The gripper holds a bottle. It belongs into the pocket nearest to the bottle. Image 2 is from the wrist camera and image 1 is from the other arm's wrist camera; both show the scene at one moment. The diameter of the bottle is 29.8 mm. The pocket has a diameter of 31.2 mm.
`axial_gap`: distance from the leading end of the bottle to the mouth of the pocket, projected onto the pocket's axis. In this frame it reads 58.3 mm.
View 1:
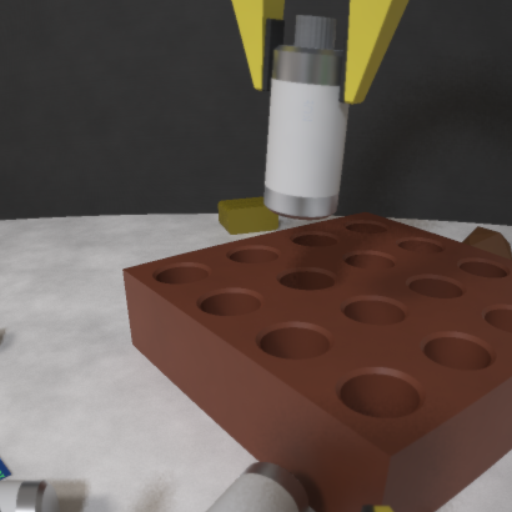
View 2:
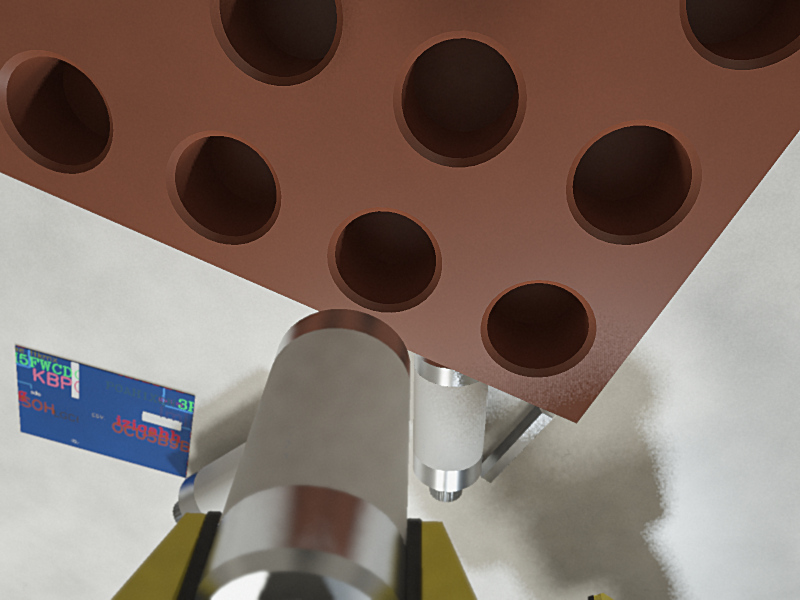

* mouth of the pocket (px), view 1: (295, 339)
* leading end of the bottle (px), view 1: (300, 209)
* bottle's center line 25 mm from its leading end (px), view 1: (305, 149)
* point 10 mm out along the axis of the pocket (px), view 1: (295, 319)
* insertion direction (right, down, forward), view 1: [0.03, 0.88, 0.47]
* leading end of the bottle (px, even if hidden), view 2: (344, 361)
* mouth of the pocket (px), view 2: (384, 262)
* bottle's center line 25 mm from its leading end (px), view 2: (331, 436)
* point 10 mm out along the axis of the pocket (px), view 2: (378, 277)
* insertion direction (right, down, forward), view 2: [0.13, -0.49, 0.86]
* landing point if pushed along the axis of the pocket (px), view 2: (384, 252)
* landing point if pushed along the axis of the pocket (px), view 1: (298, 336)
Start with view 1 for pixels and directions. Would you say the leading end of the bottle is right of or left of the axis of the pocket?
right
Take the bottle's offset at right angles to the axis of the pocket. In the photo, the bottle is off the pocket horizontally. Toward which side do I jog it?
The left side
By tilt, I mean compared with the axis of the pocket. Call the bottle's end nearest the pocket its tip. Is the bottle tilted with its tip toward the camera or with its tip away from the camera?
It's tilted 3° with its tip away from the camera.
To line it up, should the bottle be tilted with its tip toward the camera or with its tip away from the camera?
Tilt it 3° with its tip toward the camera.
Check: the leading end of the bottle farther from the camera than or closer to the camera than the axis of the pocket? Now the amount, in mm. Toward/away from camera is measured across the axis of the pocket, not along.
2.8 mm farther
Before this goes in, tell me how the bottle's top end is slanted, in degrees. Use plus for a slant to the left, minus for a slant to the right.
-5°
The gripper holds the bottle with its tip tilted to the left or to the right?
The tip is tilted to the left.
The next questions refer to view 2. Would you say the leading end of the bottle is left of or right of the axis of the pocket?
left
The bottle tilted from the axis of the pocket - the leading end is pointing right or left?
left
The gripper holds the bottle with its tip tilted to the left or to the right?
The tip is tilted to the left.
